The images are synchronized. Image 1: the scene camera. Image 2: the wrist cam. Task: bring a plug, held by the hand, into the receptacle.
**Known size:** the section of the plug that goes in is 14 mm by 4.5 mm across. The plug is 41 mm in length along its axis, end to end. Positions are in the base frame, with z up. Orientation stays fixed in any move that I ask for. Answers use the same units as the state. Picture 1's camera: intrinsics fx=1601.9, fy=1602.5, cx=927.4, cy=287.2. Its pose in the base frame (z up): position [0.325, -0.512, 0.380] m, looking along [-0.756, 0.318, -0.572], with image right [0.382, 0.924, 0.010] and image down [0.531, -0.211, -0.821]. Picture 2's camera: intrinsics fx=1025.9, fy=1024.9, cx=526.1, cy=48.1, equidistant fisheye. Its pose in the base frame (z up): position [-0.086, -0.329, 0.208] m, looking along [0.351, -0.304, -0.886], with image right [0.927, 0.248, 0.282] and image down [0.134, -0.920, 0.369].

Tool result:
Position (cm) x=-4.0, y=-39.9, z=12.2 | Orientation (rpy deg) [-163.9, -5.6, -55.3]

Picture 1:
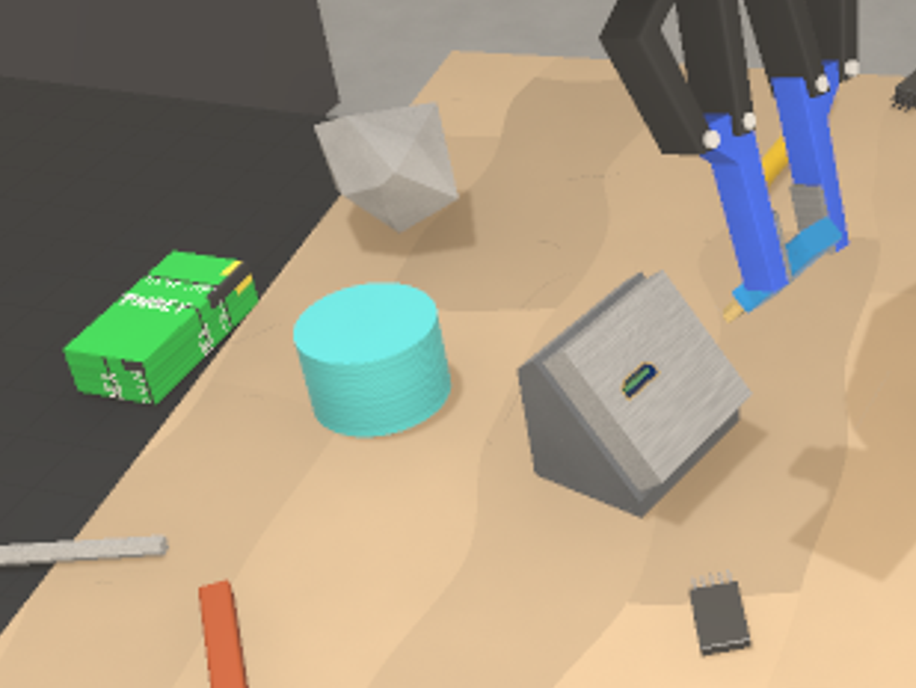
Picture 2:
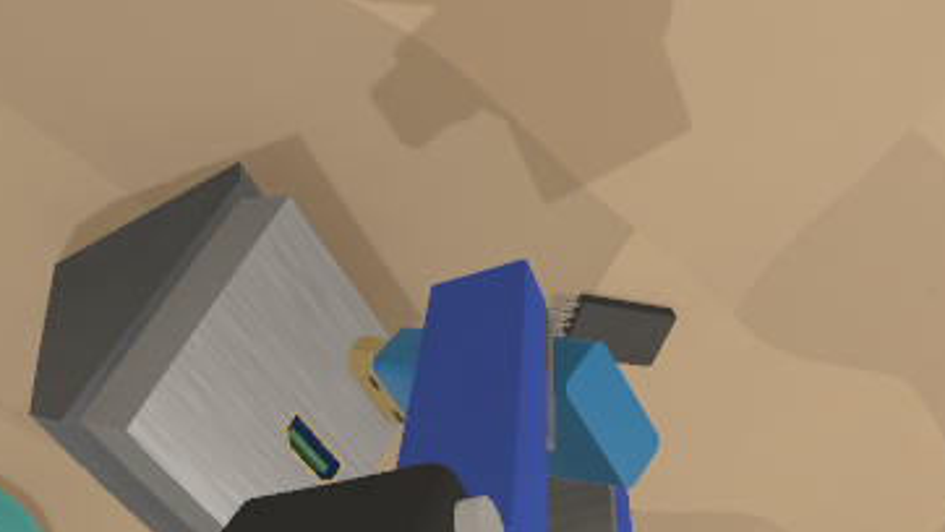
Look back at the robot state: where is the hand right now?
x=-4.0, y=-39.9, z=12.2
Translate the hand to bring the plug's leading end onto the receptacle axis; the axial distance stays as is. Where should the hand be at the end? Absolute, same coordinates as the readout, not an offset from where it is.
x=-2.5, y=-41.6, z=12.1
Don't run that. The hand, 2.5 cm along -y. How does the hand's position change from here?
x=0.0, y=-2.5, z=0.0
